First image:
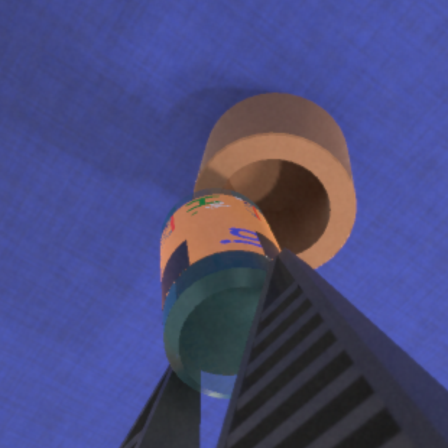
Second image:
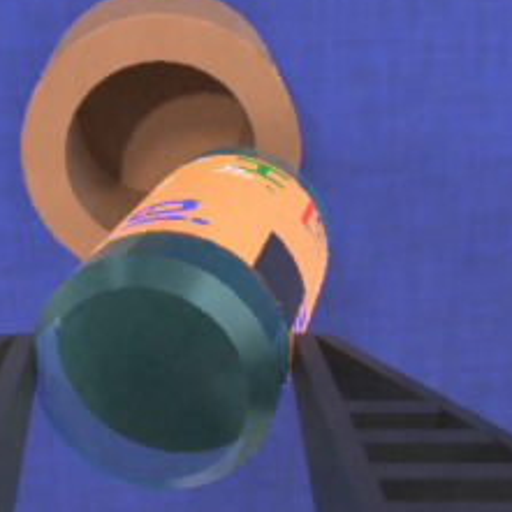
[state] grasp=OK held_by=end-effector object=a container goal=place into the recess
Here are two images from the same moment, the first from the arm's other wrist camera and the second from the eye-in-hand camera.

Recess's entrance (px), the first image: x=274, y=211
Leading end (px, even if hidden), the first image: x=214, y=236
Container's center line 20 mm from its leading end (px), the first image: x=224, y=277
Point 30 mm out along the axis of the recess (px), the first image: x=269, y=296
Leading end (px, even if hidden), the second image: x=241, y=232
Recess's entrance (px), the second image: x=160, y=157
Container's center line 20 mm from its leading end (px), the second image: x=204, y=290
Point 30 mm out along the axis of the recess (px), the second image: x=159, y=246
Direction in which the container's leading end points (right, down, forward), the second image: [0.25, -0.35, 0.90]
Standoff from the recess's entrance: 0.006 m
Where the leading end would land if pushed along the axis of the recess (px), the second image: x=238, y=215
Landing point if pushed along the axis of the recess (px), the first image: x=217, y=221
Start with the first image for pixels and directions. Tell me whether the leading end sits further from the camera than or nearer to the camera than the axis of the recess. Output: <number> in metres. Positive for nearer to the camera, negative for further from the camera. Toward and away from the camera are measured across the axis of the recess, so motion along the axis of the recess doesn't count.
-0.004
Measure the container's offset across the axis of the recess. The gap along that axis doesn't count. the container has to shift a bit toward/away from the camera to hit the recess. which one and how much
toward, 4 mm
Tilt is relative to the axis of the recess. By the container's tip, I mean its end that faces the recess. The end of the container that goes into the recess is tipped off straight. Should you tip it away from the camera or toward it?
toward
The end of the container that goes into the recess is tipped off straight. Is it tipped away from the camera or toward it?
away
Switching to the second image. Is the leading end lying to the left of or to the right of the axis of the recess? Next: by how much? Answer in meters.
0.009 m right
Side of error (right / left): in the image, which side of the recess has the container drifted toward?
Right
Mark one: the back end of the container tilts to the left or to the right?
left
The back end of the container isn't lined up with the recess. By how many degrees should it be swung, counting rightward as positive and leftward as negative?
+14°
